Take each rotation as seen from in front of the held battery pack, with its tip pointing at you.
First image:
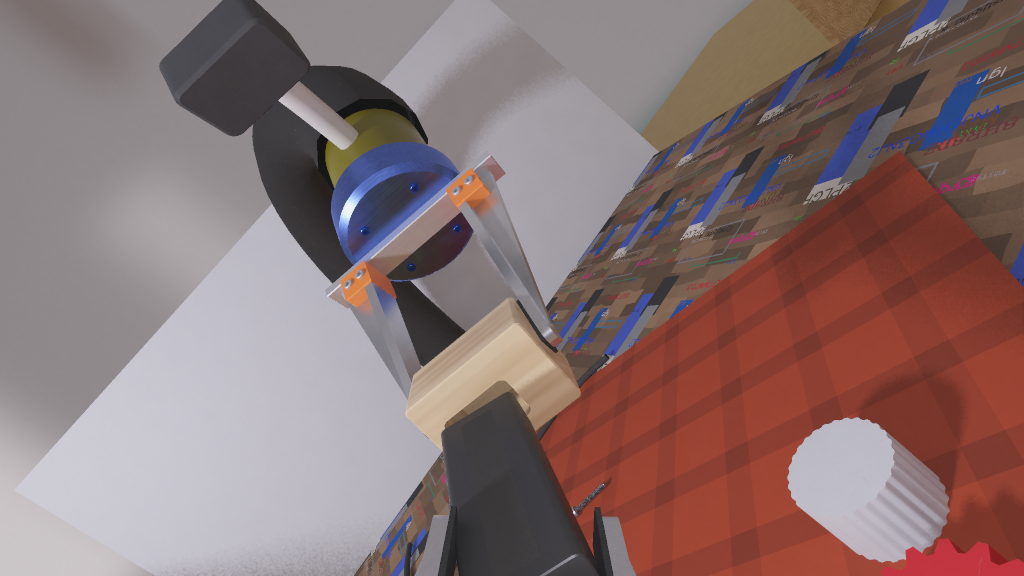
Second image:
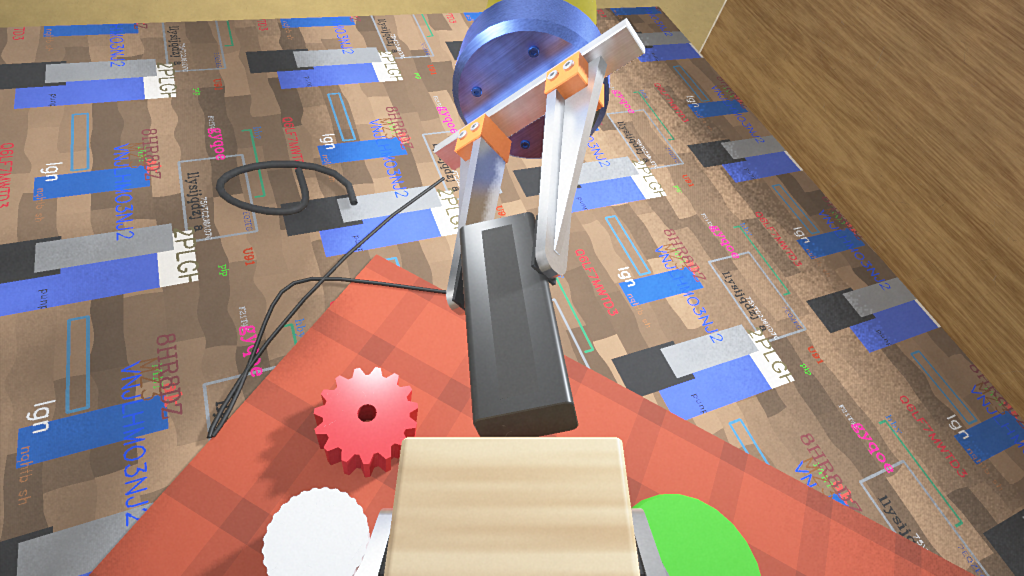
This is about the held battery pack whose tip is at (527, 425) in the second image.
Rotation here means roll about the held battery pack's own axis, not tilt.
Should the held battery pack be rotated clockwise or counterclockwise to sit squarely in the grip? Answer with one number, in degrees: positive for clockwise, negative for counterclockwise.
-29
